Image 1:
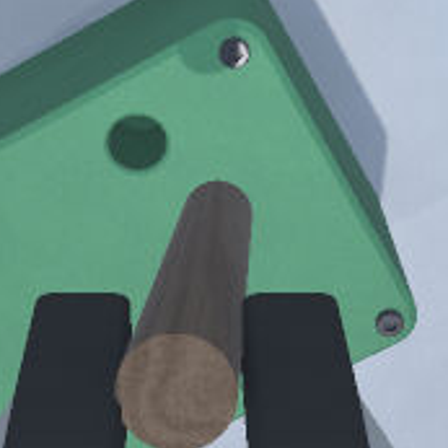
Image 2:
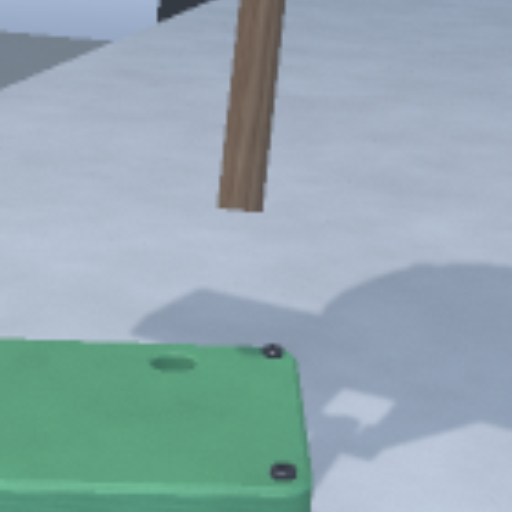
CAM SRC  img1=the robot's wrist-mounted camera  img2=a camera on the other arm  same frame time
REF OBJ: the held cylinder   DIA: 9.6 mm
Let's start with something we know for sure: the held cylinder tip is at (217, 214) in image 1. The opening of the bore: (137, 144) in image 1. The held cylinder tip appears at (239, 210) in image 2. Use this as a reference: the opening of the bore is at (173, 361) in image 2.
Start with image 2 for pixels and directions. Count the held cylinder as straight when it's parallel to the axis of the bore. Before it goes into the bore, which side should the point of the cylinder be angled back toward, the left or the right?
It should be angled back toward the right.
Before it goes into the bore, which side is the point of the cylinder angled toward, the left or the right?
It's angled toward the left.
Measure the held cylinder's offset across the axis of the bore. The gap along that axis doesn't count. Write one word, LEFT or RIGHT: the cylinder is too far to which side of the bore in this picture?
RIGHT
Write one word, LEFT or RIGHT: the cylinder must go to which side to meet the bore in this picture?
LEFT
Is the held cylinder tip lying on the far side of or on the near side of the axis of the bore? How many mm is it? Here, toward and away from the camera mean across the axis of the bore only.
near side, 3 mm
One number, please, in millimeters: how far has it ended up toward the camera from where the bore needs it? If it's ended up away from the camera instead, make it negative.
+3 mm
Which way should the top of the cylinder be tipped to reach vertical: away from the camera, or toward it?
toward
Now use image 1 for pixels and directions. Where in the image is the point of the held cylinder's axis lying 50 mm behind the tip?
(196, 306)
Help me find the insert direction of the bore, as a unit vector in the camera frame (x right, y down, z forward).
[0.00, -0.40, 0.92]
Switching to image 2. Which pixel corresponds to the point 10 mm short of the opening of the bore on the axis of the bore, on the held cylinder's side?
(175, 317)
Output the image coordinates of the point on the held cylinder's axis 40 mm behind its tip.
(260, 19)
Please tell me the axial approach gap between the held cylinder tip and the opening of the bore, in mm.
35 mm
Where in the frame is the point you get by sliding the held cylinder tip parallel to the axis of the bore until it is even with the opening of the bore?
(231, 369)
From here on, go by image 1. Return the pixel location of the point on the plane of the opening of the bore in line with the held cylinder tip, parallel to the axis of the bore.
(212, 125)
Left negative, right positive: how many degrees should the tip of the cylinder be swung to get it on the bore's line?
-4.2°
